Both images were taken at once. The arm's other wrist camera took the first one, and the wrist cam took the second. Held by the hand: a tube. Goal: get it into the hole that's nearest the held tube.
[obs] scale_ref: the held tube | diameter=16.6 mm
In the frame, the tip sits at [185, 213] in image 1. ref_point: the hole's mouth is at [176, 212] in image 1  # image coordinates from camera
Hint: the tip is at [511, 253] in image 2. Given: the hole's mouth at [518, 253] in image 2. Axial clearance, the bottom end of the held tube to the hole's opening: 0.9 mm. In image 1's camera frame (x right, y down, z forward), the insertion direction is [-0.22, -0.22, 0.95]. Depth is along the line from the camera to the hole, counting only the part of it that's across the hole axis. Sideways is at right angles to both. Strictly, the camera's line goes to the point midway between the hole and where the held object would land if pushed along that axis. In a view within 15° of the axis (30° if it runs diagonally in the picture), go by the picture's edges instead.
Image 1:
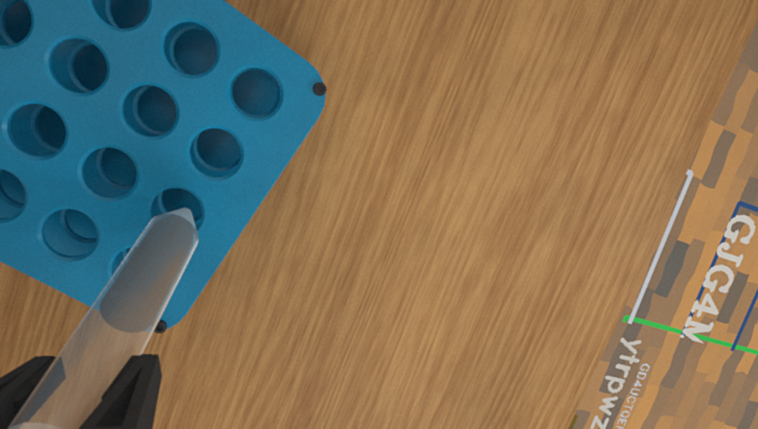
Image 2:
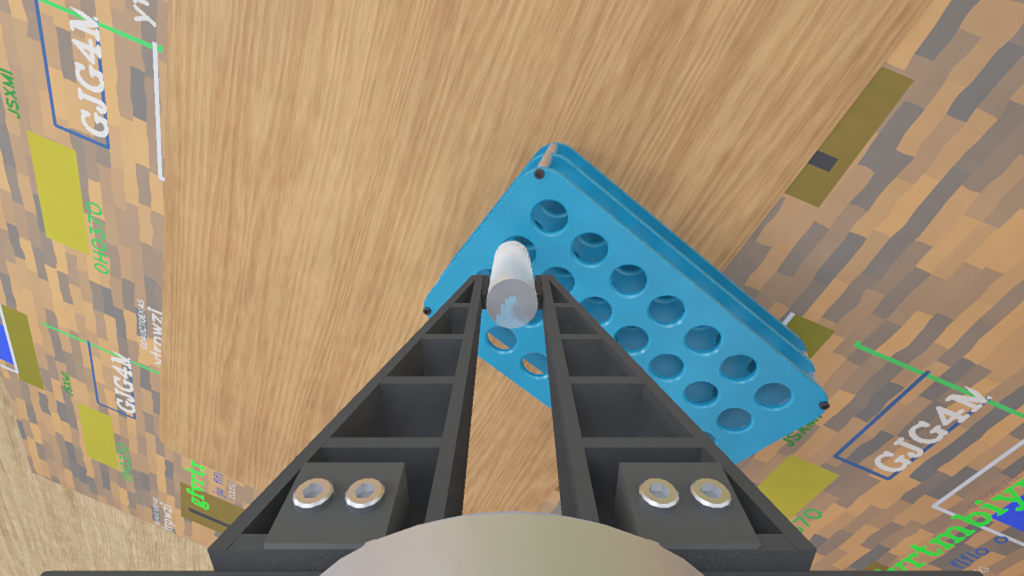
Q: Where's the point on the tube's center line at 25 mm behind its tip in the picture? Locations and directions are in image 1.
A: [162, 252]
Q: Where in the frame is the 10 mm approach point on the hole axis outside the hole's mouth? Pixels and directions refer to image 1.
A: [172, 219]
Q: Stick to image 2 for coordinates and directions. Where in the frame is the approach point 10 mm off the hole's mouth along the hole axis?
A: [514, 262]
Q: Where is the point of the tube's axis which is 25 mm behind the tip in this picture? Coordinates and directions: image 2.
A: [511, 262]
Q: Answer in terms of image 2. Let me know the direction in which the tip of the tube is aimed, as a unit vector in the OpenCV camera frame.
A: [0.00, -0.24, 0.97]
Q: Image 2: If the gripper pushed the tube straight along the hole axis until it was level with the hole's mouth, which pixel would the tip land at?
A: [512, 252]
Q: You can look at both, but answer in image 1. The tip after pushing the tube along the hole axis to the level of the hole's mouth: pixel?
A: [186, 212]
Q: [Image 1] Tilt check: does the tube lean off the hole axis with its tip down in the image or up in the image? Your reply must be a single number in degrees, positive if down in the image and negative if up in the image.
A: -17
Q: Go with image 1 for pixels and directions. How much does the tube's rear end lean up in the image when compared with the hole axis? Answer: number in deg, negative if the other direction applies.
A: -17
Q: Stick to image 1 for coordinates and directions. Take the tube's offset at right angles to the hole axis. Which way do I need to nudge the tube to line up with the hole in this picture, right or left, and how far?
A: Left, 3.4 mm
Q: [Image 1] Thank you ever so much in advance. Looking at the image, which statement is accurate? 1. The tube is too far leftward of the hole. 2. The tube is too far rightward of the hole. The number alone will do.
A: 2
